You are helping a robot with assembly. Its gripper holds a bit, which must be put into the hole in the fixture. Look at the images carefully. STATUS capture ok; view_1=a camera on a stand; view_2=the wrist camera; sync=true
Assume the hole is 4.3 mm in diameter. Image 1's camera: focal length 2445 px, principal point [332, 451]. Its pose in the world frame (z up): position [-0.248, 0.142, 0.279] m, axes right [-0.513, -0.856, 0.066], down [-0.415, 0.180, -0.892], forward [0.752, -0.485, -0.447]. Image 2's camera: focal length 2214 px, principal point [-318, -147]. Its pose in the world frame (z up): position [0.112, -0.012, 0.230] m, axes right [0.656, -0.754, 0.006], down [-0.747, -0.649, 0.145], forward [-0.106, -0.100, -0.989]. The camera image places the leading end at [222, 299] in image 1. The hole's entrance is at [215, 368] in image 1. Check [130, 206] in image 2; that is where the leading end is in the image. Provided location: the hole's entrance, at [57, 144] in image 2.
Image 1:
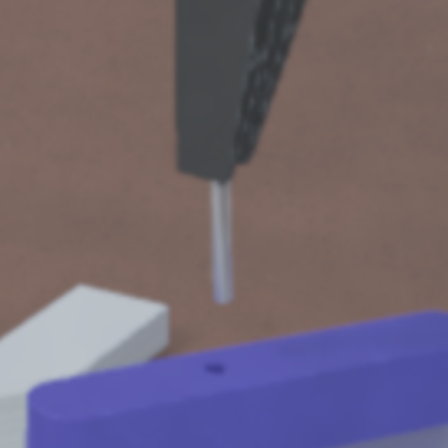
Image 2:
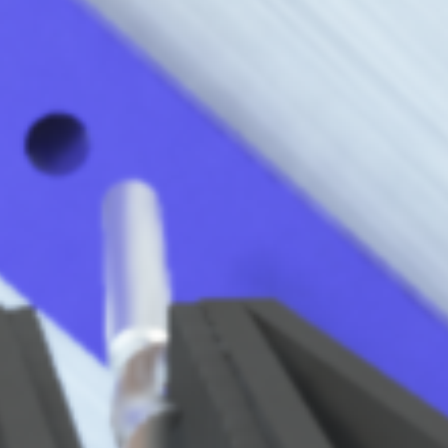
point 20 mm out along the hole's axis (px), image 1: [220, 265]
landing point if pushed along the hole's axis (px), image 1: [219, 364]
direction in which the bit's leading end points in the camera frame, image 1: [-0.01, 0.80, 0.59]
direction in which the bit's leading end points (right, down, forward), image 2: [0.17, -0.15, 0.97]
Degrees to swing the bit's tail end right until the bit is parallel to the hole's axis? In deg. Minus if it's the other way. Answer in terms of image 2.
10.3
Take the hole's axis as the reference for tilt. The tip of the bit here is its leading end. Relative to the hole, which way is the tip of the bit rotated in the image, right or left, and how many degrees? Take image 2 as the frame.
Right, 10.3 degrees
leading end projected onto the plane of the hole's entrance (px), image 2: [89, 145]
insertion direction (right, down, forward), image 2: [-0.01, -0.15, 0.99]
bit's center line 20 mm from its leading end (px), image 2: [140, 329]
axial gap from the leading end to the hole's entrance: 12.7 mm
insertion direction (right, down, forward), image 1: [-0.07, 0.89, 0.45]
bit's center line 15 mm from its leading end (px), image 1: [221, 227]
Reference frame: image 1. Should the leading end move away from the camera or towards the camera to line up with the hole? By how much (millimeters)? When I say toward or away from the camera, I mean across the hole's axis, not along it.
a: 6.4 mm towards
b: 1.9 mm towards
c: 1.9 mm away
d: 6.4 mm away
b
